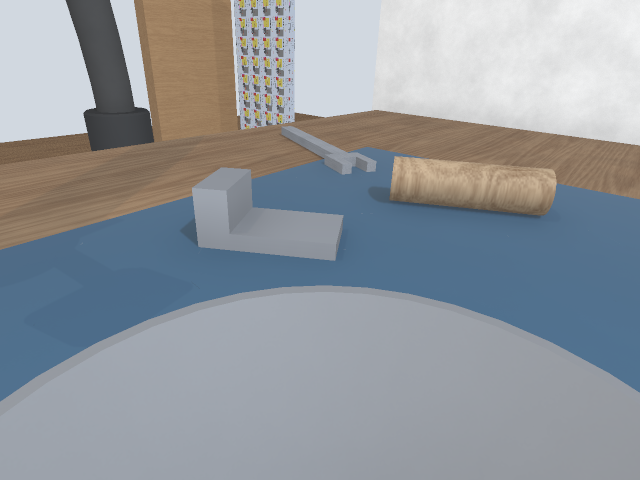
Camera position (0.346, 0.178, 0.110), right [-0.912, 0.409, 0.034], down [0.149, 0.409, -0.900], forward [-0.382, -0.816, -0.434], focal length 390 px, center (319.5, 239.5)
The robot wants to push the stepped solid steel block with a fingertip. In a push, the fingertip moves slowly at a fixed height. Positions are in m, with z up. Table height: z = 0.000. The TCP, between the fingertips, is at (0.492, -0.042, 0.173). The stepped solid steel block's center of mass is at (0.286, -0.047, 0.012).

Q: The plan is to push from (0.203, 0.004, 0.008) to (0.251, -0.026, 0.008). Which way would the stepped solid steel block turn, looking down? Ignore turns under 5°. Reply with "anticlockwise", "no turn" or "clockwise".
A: no turn
